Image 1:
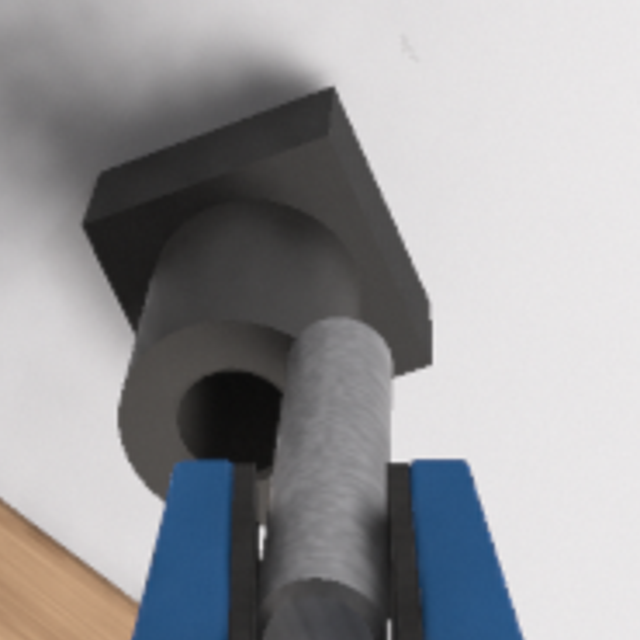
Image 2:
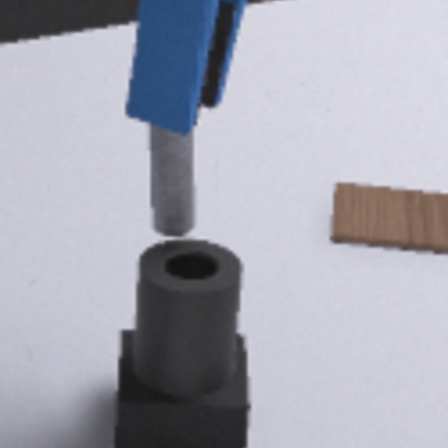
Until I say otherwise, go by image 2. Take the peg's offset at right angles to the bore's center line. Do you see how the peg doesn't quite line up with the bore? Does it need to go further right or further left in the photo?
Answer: It needs to go further right.
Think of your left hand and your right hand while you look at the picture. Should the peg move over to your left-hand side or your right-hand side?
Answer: It should move over to the right-hand side.
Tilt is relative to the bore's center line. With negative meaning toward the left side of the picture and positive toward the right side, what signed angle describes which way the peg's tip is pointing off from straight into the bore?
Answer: +5°
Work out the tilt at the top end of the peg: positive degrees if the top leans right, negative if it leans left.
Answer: -5°
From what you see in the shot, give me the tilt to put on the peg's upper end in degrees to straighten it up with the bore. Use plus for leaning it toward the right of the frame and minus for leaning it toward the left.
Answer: 5°
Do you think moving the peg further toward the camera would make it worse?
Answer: No
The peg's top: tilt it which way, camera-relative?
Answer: Toward the camera.
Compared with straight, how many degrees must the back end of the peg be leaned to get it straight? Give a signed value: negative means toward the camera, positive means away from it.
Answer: -2°
